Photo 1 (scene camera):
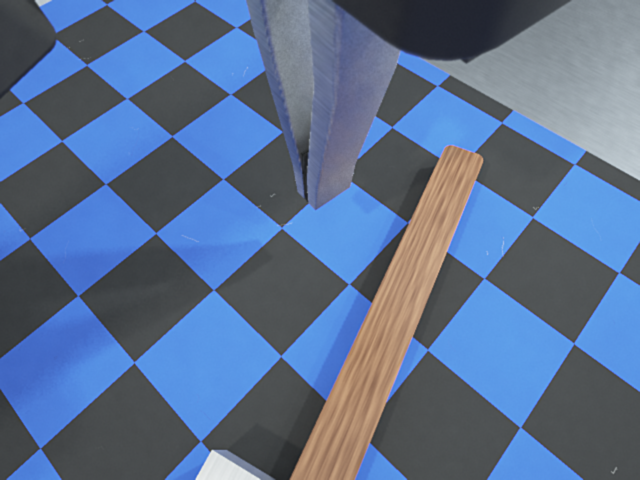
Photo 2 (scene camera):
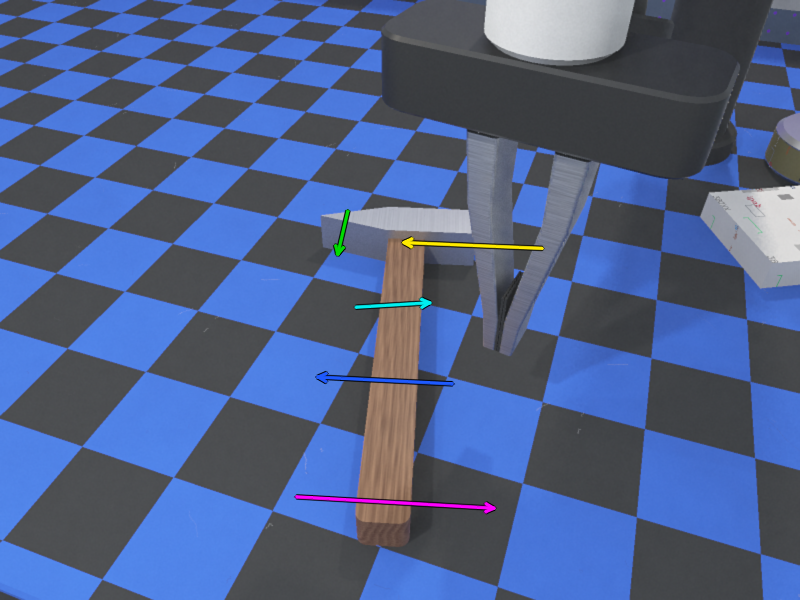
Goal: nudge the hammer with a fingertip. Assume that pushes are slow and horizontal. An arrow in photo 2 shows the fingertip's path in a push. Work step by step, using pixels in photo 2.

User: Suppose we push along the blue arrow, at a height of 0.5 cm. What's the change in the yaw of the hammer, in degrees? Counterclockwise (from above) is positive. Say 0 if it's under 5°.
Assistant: Center of mass: [411, 247]
Path: [452, 383] to [318, 377]
Looking along the push, its line passes 11.8 cm left of the center of mass.
Pushing on the left turns it clockwise.
Answer: -29
